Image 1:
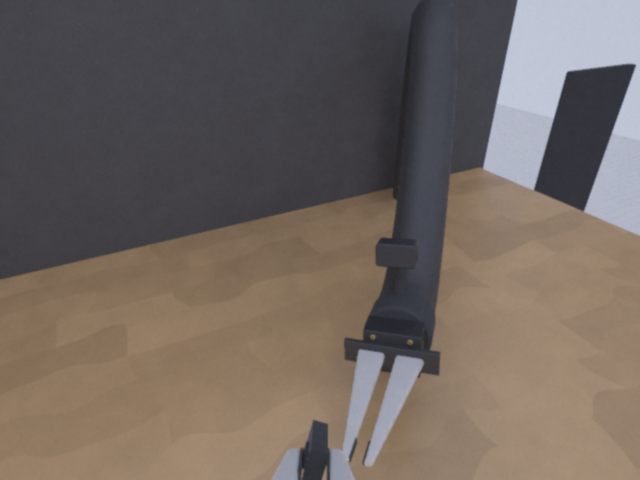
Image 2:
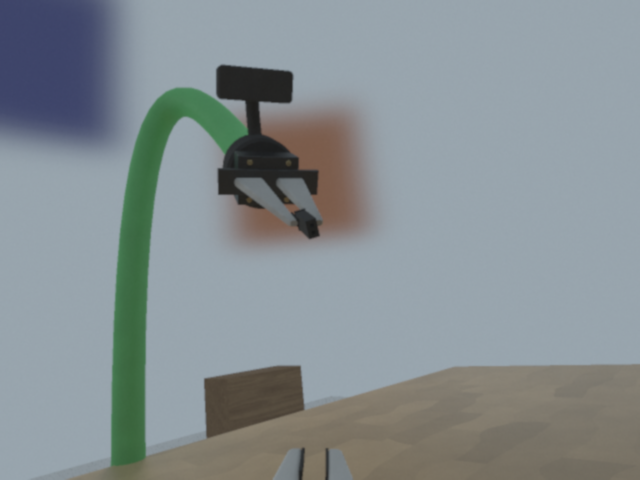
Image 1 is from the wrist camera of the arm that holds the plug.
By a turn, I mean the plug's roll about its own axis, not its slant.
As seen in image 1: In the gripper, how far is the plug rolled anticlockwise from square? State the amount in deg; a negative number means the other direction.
-16
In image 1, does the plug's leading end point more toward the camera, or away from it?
away
